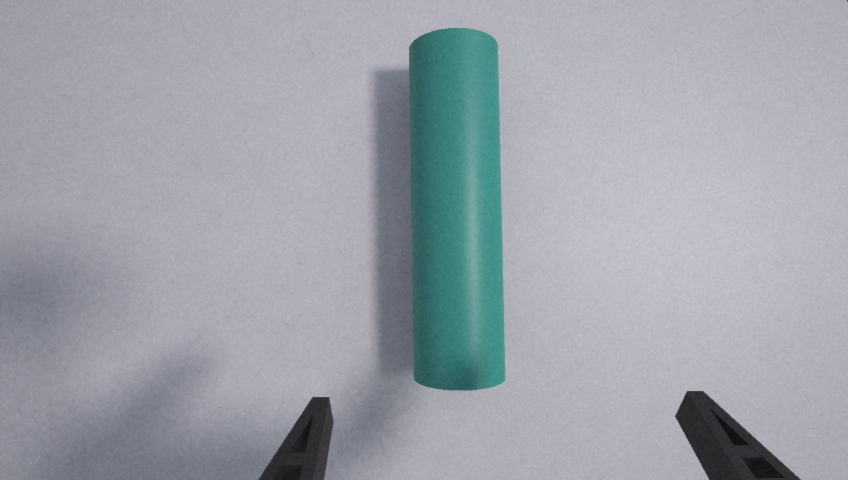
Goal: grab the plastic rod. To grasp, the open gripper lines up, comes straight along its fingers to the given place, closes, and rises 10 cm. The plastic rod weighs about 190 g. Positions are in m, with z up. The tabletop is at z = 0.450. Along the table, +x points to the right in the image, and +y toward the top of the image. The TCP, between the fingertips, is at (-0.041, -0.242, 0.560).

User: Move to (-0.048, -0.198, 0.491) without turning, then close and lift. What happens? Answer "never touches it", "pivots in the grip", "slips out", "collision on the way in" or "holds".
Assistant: slips out

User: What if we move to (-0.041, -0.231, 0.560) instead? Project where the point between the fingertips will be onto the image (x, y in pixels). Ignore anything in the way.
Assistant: (506, 366)

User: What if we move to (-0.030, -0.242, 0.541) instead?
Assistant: (530, 385)
